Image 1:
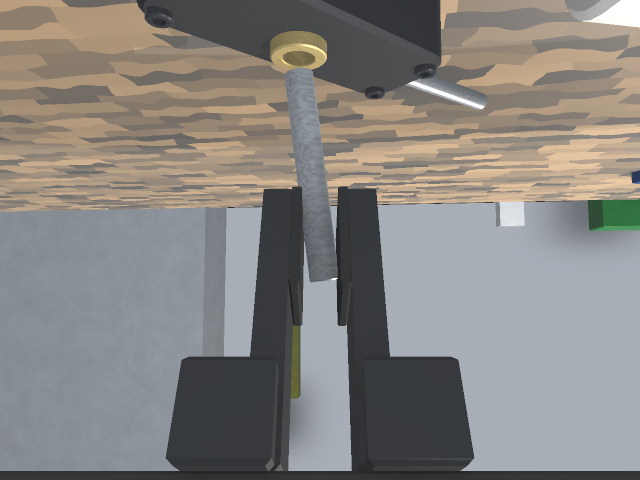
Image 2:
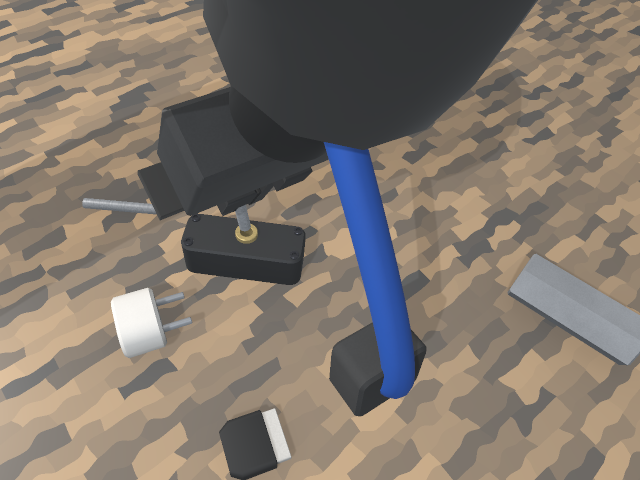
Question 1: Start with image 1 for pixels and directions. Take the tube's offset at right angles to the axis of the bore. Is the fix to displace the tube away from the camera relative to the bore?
No

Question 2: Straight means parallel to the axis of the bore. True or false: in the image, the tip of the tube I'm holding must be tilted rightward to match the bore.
True

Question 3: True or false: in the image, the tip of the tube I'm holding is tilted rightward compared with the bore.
False

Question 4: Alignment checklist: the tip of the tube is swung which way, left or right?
left
